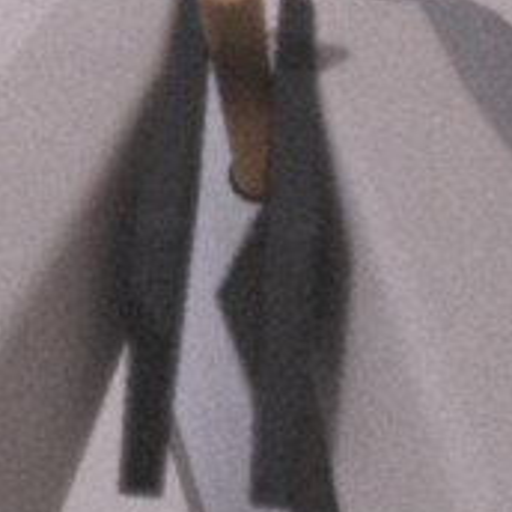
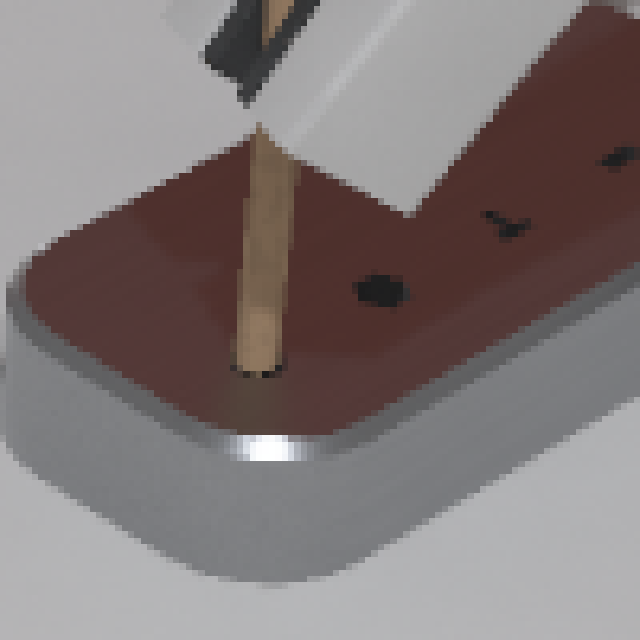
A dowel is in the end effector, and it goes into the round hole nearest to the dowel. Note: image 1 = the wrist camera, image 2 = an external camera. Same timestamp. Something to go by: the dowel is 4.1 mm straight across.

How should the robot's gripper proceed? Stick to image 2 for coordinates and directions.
It's lined up and straight, so slide it straight in.

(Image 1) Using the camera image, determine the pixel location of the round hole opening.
x=257, y=174

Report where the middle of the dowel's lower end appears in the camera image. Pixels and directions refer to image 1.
x=258, y=171

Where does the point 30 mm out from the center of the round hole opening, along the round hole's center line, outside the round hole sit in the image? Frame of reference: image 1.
x=238, y=76

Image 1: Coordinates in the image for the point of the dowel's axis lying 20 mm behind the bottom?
x=248, y=110

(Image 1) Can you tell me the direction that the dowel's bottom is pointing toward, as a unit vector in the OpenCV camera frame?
[0.05, 0.39, 0.92]

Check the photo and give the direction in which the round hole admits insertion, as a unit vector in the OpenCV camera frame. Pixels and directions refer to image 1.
[0.06, 0.39, 0.92]

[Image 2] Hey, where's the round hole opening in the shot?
x=257, y=361

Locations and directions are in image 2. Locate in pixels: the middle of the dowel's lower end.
x=255, y=360

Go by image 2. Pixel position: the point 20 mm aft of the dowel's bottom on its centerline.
x=273, y=172

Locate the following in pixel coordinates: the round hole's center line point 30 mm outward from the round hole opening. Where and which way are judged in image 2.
x=286, y=77

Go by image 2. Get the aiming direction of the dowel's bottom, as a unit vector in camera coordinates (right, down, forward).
[-0.06, 0.74, 0.67]

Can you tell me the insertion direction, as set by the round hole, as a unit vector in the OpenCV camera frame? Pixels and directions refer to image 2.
[-0.06, 0.74, 0.67]

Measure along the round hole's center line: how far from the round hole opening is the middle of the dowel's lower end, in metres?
0.000 m

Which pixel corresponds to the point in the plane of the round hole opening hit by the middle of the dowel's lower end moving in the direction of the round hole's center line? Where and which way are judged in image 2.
x=255, y=361

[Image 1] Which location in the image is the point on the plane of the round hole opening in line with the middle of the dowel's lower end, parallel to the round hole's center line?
x=258, y=171

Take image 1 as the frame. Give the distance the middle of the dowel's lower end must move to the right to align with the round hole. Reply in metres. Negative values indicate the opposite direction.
0.000
